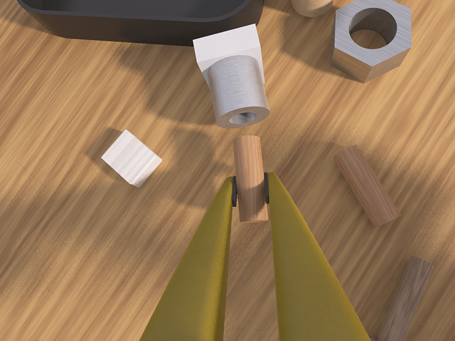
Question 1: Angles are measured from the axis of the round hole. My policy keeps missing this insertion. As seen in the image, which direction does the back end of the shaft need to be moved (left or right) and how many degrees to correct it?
Right, 6 degrees
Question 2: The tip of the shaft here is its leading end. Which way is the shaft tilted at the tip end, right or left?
Right
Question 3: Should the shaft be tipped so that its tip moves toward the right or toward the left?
Its tip should move toward the left.
